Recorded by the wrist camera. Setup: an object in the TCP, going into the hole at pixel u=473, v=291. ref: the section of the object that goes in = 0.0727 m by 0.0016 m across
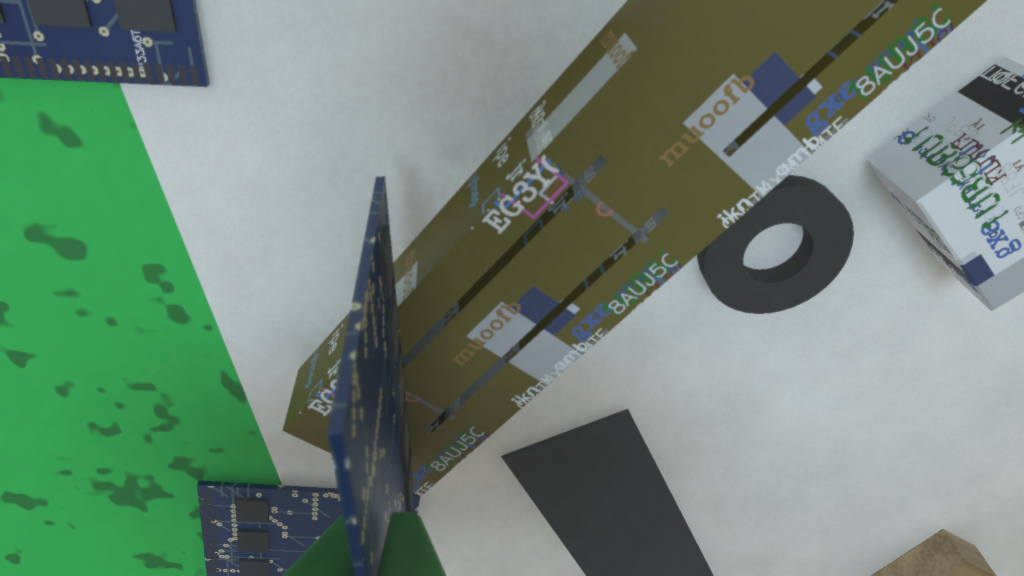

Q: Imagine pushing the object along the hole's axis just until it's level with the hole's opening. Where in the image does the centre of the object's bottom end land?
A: [396, 337]
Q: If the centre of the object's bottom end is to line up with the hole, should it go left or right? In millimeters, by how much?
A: Right, 15.0 mm
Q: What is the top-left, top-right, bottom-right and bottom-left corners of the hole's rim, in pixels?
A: [596, 159], [604, 166], [373, 399], [365, 395]
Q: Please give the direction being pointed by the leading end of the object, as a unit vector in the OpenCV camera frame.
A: [-0.07, -0.57, 0.82]
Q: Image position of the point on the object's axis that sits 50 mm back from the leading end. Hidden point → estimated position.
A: [375, 554]
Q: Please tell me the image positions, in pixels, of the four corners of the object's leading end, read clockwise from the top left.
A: [376, 183], [386, 183], [411, 454], [404, 455]
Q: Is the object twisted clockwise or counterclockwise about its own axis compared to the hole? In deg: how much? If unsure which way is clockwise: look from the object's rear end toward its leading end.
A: Counterclockwise, 40 degrees
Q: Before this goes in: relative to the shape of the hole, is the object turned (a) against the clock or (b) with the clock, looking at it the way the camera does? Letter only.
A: a
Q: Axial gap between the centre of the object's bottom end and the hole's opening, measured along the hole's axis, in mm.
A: 0.2 mm
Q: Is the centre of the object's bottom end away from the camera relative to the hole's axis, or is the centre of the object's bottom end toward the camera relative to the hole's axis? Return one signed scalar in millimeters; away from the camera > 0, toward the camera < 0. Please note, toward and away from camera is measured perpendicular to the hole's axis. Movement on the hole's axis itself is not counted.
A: 11.9
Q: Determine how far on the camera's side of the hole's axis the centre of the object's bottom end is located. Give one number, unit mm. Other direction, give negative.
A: -11.9
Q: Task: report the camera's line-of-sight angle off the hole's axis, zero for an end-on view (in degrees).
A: 35 degrees
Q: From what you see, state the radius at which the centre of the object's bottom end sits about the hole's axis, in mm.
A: 19.2 mm
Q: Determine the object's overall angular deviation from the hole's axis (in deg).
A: 0 degrees
